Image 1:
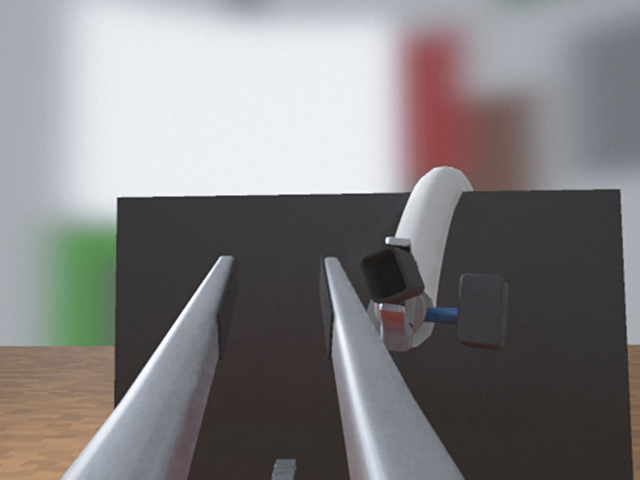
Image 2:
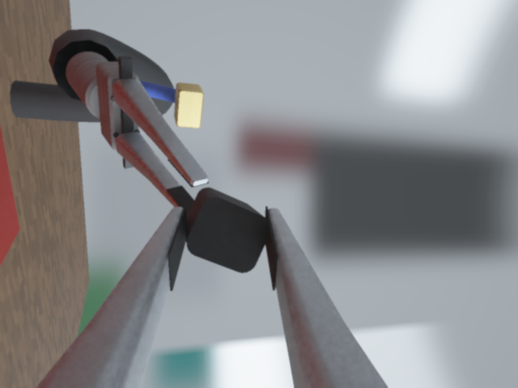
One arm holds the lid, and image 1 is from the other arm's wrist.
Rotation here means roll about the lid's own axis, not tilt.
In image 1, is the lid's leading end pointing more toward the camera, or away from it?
toward
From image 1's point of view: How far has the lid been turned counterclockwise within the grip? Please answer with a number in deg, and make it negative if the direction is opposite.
24
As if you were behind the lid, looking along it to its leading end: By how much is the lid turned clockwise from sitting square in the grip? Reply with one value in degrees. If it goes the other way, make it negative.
24
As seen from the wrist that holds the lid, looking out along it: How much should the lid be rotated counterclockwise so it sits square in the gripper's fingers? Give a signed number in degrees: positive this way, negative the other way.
24
